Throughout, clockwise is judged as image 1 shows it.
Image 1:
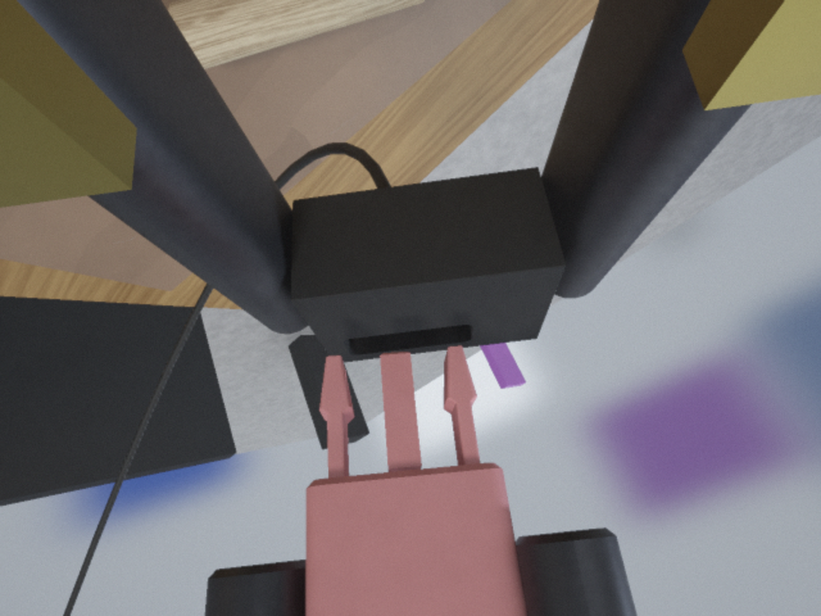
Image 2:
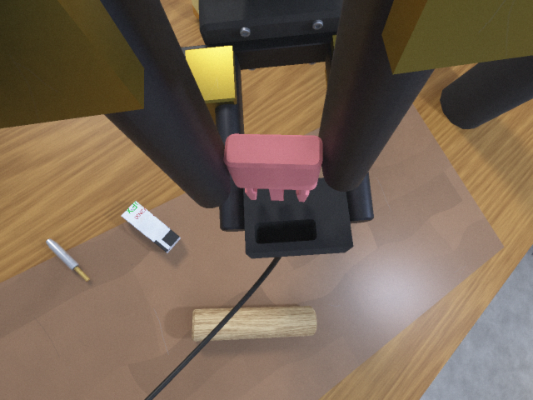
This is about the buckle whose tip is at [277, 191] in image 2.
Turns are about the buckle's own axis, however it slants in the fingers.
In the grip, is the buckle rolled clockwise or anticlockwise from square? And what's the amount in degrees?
10 deg clockwise
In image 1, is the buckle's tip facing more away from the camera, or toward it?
away
